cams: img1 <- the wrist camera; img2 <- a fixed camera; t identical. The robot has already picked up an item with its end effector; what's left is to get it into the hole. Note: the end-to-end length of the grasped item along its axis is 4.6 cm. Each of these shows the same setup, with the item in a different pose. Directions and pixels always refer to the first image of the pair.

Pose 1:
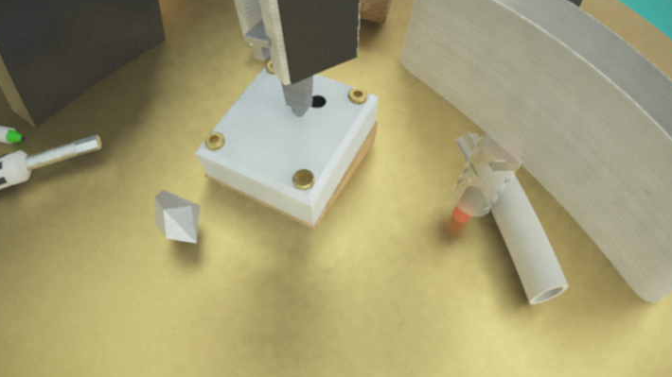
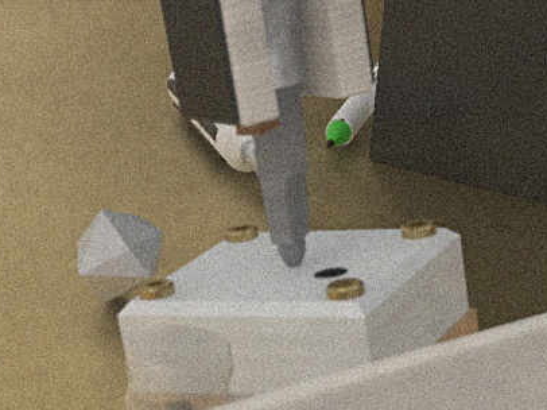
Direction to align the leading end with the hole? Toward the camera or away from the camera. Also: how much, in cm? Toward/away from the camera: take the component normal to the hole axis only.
Away, 0.57 cm

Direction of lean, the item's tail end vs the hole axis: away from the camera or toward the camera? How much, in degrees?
Away, 2.1°

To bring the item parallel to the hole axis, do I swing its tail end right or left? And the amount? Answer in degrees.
Left, 1.0°

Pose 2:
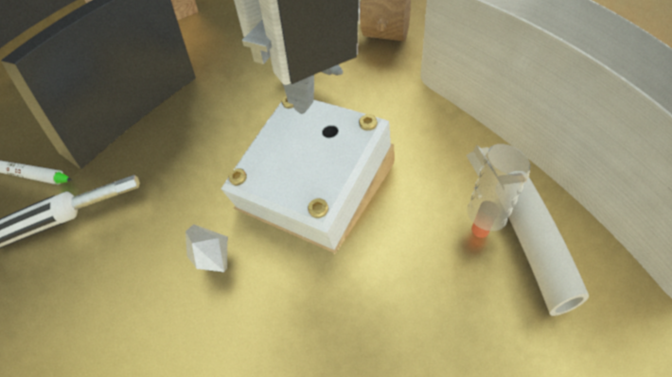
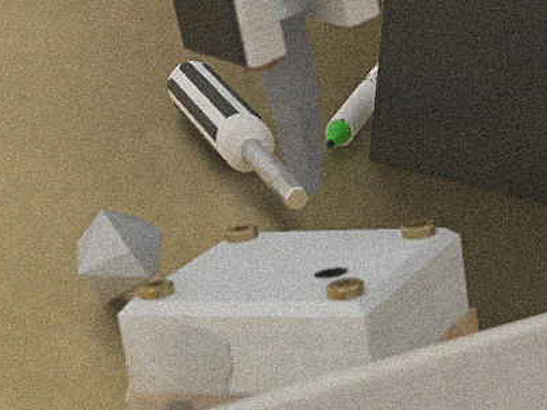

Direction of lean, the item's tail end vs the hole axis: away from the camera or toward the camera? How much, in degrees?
Toward, 5.0°

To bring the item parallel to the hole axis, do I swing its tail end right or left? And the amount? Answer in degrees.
Left, 8.0°

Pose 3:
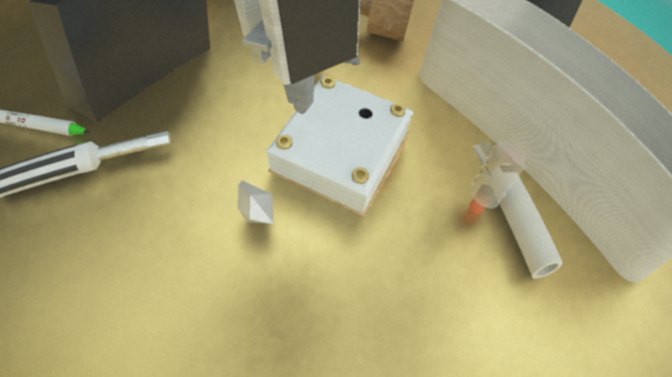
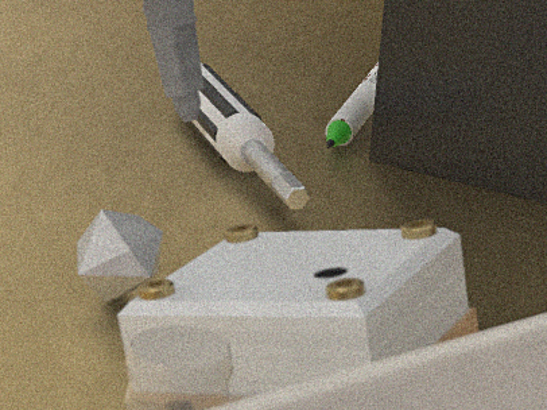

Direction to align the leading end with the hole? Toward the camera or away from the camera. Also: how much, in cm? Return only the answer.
Away, 2.24 cm

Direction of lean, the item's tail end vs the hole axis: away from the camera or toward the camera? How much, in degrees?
Toward, 1.0°

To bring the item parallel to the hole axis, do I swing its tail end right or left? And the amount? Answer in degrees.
Right, 1.6°
